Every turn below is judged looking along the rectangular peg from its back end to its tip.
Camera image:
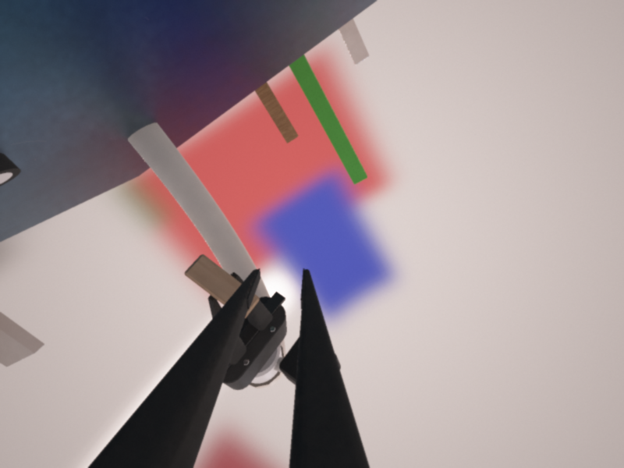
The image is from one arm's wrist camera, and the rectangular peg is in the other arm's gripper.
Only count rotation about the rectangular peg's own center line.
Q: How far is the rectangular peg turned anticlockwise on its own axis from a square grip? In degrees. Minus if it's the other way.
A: -4

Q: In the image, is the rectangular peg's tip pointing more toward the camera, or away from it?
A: toward
